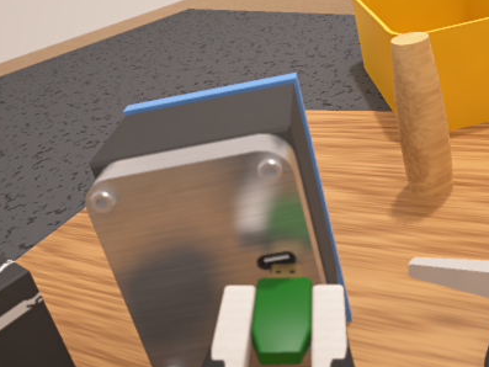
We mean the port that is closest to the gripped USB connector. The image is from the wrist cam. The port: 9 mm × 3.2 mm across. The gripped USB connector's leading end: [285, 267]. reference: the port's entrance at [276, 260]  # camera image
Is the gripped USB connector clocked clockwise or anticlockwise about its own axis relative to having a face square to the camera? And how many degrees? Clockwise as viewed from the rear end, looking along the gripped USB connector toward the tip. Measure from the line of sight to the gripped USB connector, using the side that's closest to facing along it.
4 degrees anticlockwise
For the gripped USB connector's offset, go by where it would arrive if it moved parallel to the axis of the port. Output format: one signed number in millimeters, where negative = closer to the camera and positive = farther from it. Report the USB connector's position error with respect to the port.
1.0
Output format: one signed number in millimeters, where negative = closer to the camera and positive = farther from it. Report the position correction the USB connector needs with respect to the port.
-1.0
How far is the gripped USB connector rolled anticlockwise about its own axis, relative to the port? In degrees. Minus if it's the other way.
-11
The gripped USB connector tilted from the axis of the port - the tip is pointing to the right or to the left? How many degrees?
0 degrees
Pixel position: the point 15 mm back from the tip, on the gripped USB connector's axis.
[283, 309]
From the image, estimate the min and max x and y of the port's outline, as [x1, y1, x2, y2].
[259, 253, 293, 267]
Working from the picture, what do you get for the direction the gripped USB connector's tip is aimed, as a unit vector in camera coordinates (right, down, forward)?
[-0.02, -0.35, 0.94]
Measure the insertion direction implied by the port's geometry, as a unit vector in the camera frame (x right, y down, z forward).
[-0.02, -0.35, 0.94]
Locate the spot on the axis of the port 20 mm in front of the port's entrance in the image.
[271, 317]
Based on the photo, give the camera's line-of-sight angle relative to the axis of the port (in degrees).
39
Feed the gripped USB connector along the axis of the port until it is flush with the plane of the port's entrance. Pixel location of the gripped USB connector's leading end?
[286, 264]
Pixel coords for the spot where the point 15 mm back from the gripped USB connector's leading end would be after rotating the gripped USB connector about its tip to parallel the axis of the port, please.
[283, 309]
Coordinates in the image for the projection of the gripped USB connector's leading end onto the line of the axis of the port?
[276, 263]
